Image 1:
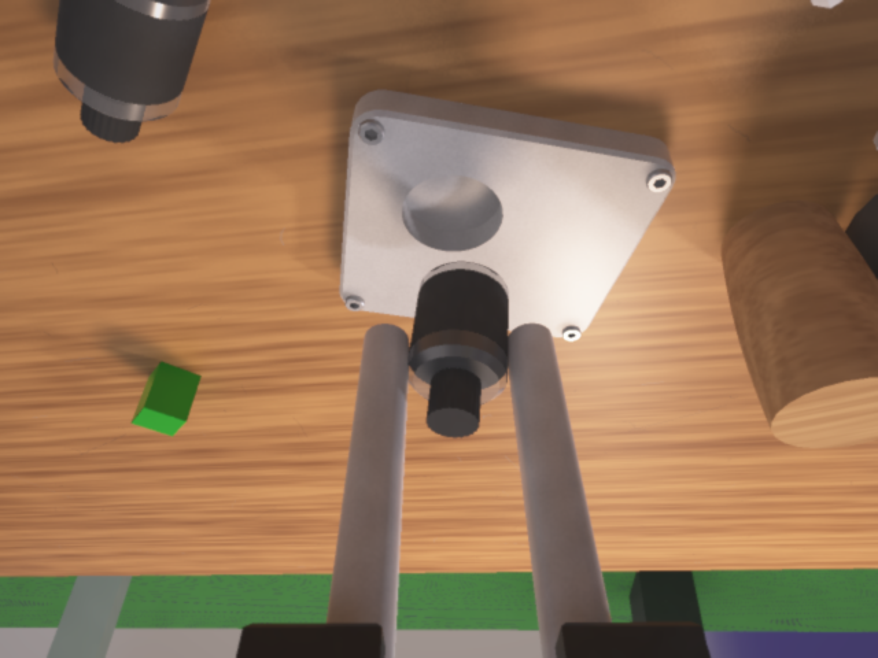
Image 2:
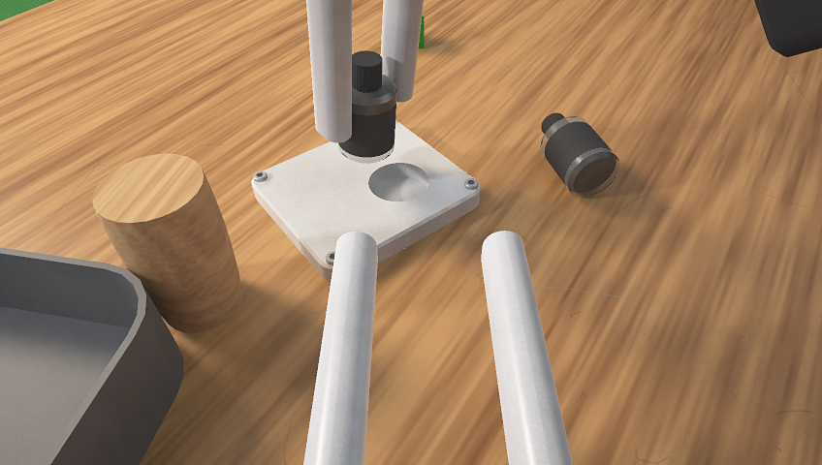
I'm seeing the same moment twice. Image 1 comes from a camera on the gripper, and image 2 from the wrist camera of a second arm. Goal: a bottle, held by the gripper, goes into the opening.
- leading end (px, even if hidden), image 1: (464, 290)
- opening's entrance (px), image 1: (452, 215)
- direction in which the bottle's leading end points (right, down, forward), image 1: [0.09, -0.74, 0.66]
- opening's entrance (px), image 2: (398, 181)
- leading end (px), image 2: (366, 148)
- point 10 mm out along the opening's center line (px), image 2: (397, 164)
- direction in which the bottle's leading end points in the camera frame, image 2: [-0.06, 0.69, 0.72]
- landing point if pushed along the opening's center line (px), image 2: (368, 171)
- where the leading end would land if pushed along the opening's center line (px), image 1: (464, 256)

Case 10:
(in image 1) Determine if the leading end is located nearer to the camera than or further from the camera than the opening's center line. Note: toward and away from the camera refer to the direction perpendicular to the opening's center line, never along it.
further

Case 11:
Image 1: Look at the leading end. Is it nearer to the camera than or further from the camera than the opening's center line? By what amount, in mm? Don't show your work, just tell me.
16.4 mm further

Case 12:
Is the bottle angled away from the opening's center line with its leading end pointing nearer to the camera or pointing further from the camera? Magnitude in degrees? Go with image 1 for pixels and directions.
4 degrees further

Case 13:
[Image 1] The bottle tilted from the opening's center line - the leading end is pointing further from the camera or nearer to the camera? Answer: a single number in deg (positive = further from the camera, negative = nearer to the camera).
4

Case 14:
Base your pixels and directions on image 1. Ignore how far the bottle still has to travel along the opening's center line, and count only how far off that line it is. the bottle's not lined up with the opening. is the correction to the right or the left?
to the left

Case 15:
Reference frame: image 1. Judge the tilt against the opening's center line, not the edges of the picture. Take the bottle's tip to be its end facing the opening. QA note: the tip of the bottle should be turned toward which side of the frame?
Left

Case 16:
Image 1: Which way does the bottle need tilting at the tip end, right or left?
Left

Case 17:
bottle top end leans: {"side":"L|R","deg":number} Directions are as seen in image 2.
{"side":"R","deg":5}

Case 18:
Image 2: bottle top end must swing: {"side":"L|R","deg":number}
{"side":"L","deg":5}
